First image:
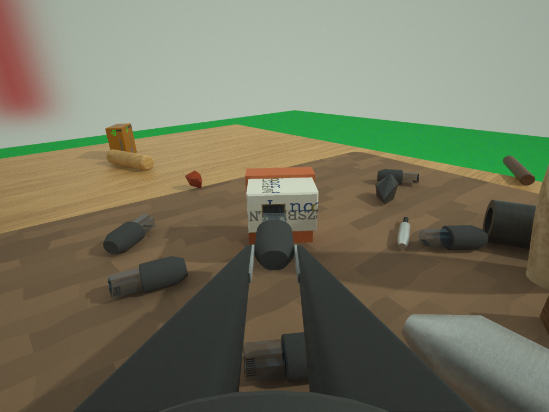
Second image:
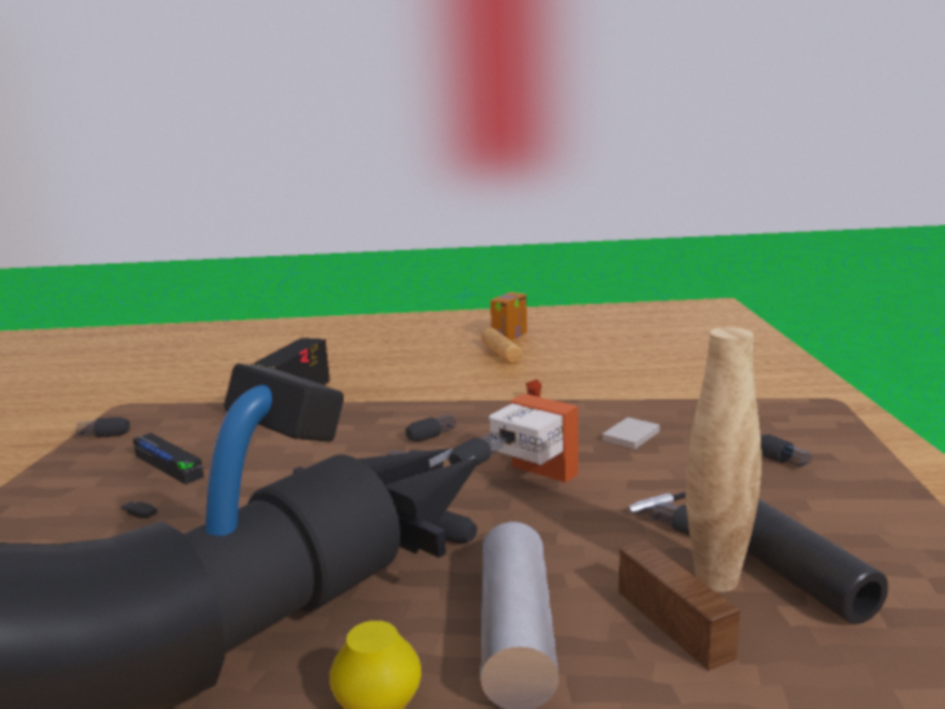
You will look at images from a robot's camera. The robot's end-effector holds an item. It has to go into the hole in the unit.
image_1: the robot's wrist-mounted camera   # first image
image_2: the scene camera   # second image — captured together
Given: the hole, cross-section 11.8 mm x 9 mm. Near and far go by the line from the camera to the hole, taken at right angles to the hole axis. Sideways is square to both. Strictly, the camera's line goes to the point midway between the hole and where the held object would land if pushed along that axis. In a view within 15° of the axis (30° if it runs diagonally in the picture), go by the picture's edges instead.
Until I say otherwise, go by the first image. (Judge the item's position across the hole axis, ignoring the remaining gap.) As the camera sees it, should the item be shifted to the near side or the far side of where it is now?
the far side

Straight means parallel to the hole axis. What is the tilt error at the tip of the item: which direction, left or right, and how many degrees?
Right, 2°
